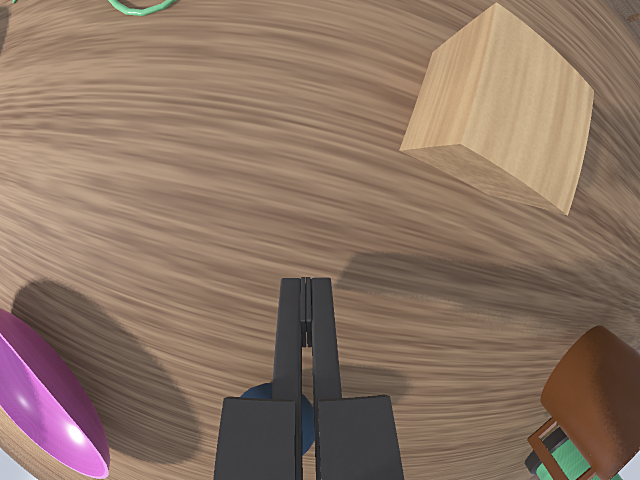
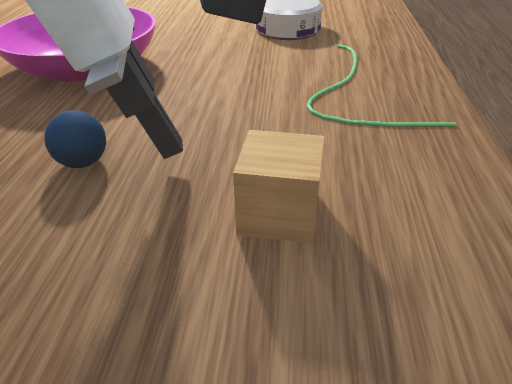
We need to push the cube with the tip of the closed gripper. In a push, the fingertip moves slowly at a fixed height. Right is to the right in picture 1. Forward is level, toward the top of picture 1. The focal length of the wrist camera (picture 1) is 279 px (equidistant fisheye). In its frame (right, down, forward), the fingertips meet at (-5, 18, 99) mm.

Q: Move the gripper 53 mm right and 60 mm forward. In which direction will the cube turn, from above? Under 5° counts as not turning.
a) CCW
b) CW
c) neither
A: b

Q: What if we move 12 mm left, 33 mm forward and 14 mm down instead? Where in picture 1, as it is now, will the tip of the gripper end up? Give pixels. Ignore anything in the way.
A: (273, 195)

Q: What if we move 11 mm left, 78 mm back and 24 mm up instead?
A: (287, 465)

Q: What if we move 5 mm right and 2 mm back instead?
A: (320, 296)

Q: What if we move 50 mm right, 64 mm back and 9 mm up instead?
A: (415, 413)

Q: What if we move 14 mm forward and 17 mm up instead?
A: (305, 272)
